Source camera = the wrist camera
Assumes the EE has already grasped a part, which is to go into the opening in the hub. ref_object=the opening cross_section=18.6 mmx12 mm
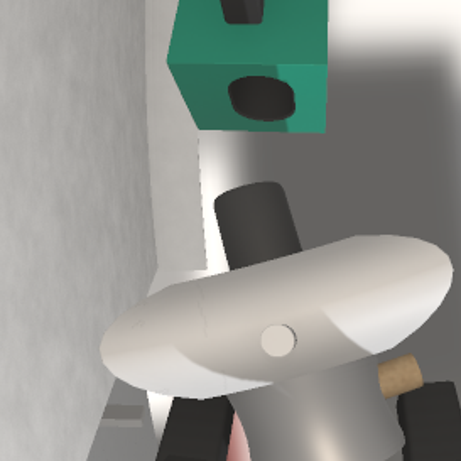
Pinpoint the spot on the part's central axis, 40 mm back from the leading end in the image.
(320, 431)

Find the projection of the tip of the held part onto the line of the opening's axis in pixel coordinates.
(254, 211)

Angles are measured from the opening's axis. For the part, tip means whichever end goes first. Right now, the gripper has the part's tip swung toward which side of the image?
Left

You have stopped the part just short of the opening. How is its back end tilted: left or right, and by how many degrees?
Right, 18°

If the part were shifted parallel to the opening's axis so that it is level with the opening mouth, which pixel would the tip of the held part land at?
(259, 81)

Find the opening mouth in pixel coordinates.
(262, 100)

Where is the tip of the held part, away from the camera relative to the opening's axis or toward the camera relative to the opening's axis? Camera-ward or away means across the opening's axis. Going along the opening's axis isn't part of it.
toward

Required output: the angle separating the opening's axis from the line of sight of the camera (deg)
63°

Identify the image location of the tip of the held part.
(250, 199)

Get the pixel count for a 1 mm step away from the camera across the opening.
2.3
